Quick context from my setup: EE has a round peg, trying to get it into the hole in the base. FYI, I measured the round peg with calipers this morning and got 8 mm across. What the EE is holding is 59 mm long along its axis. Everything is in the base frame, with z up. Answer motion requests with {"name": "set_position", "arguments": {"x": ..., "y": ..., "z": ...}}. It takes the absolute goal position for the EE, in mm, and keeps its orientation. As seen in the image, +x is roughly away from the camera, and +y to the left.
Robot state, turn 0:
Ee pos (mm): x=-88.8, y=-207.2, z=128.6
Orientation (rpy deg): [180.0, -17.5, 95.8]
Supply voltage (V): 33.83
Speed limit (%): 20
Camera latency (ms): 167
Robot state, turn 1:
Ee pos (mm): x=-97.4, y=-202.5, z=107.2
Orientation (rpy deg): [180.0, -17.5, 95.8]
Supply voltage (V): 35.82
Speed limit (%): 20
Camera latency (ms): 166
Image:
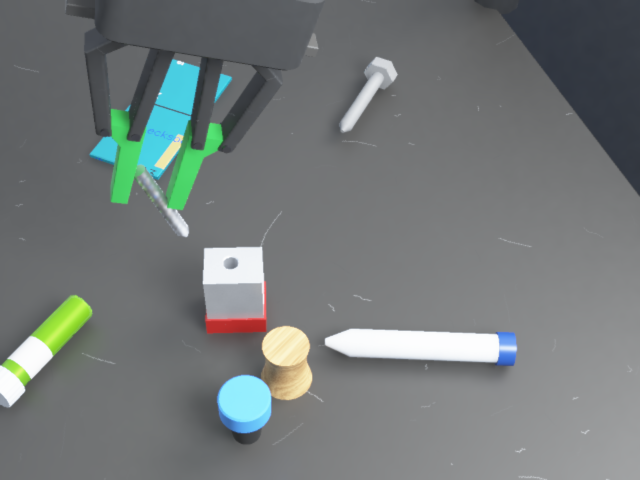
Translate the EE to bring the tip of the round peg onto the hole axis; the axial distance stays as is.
{"name": "set_position", "arguments": {"x": -102.2, "y": -226.9, "z": 107.2}}
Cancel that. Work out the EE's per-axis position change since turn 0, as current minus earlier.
x=-8.6, y=4.7, z=-21.4
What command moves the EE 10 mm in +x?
{"name": "set_position", "arguments": {"x": -87.4, "y": -202.5, "z": 107.2}}
